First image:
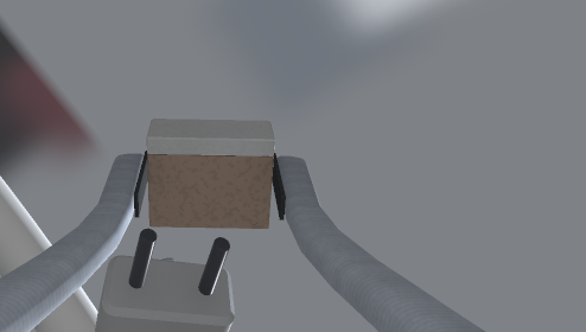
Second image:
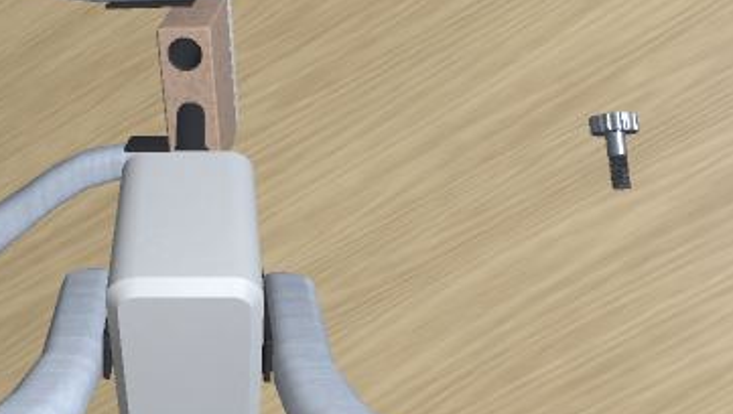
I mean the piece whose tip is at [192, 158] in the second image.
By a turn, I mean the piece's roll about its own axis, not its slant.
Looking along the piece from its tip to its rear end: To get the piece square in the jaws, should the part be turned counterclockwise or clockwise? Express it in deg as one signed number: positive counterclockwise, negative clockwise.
2
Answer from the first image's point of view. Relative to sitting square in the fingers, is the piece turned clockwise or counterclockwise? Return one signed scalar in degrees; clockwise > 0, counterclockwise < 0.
2
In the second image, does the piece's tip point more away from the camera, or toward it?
Away
